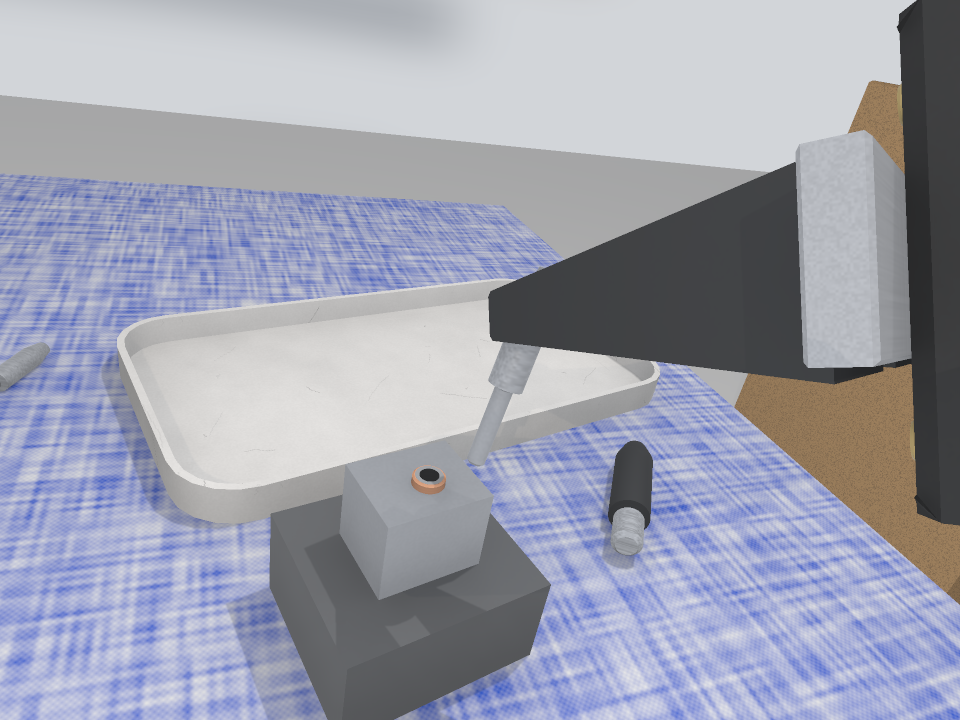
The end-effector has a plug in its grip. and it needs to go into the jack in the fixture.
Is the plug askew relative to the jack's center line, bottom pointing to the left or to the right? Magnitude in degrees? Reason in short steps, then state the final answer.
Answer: Bottom at x=474, y=463
20 mm back along its center line: x=508, y=377
If it were straight, that would be at x=491, y=382
The difference has a component of 17.7 px to the right
At about 4.97 px/mm, that's 17.7 / 4.97 = 3.6 mm
Its top leans asin(3.6 / 20) = 10° that way, so its bottom points to the left
Answer: 10 degrees left
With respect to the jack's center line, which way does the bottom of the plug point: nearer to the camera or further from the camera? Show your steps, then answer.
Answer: If it were straight, the plug would be seen about 53° from end-on
It's seen about 69° from end-on
Its top leans 69 - 53 = 16° further from the camera, so its bottom points nearer to the camera
Answer: Nearer
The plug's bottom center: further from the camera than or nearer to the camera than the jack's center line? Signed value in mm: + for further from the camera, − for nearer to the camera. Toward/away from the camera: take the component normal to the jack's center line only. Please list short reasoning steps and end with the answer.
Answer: Bottom at x=474, y=463, jack at x=429, y=475
Gap along the axis ≈ 9.4 mm
Pushed straight in, it lands at x=467, y=497
Its miss has a component of 14.7 px nearer to the camera
Scale that way ≈ 2.92 px/mm
Offset = 14.7 / 2.92 = 5.0 mm
Answer: -5.0
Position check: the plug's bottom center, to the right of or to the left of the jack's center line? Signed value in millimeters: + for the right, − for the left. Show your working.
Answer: Bottom at x=474, y=463, jack at x=429, y=475
Gap along the axis ≈ 9.4 mm
Pushed straight in, it lands at x=467, y=497
Its miss has a component of 41.7 px to the right
Scale that way ≈ 4.52 px/mm
Offset = 41.7 / 4.52 = 9.2 mm
Answer: 9.2
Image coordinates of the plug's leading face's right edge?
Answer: x=480, y=465
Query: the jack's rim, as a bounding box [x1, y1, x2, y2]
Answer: [419, 468, 439, 481]
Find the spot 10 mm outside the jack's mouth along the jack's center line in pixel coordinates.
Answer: x=435, y=439
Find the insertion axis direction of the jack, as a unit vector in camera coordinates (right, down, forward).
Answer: [-0.16, 0.86, 0.47]
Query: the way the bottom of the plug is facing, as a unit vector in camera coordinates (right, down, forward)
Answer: [-0.35, 0.91, 0.22]
